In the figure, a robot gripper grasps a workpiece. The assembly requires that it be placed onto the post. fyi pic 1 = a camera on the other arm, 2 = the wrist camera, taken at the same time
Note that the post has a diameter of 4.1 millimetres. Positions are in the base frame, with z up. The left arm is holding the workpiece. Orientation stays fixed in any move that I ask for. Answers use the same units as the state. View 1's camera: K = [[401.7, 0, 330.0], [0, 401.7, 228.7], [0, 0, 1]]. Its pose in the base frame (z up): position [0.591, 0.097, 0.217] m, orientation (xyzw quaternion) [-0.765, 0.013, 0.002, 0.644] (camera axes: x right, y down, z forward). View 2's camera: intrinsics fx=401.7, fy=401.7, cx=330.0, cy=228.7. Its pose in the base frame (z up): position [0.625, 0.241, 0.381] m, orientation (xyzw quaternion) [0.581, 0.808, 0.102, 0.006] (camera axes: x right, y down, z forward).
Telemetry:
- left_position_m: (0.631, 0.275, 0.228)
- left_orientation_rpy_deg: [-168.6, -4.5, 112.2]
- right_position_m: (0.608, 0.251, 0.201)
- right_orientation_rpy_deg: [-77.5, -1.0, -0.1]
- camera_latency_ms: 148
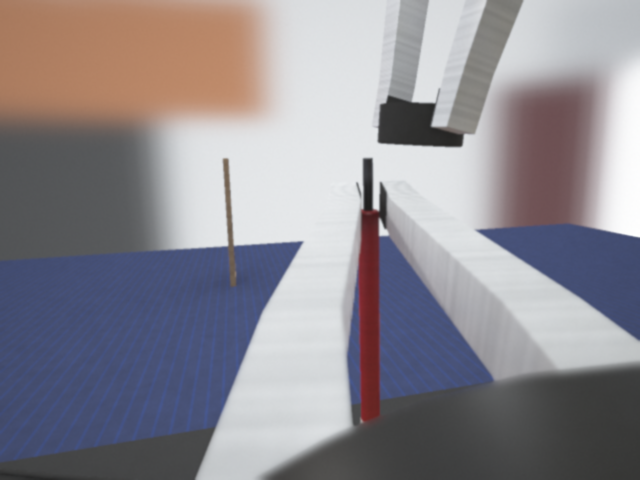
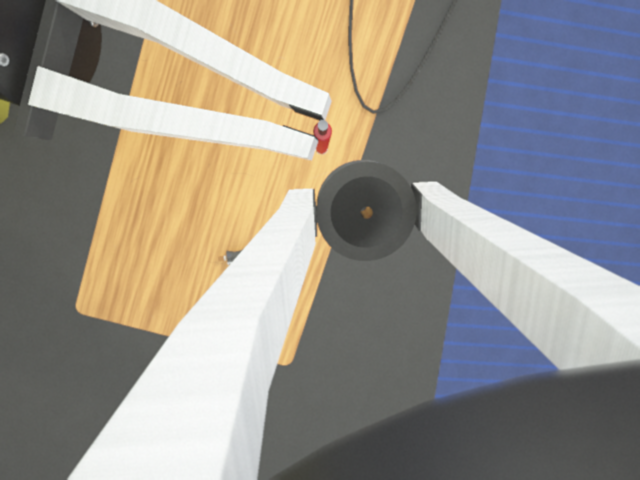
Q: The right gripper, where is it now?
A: (0.608, 0.251, 0.201)

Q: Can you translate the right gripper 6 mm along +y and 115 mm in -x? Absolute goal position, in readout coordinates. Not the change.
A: (0.493, 0.257, 0.201)
